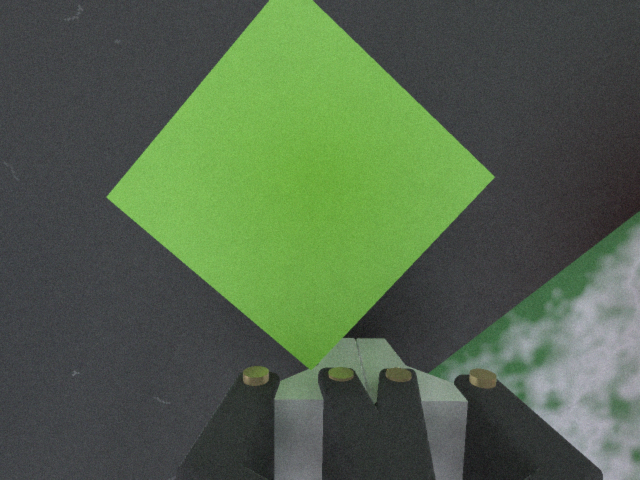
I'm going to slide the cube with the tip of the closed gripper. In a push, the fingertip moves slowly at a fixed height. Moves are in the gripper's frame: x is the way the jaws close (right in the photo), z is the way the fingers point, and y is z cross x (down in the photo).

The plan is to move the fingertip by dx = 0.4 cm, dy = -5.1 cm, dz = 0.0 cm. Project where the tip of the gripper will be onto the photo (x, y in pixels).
(378, 172)

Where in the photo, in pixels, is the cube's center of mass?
(304, 185)

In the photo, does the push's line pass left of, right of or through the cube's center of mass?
Right of it

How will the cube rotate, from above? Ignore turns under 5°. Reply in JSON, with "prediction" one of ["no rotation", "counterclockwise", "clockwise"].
{"prediction": "counterclockwise"}

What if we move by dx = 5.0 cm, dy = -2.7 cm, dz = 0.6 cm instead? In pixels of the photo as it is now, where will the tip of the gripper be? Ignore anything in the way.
(559, 274)
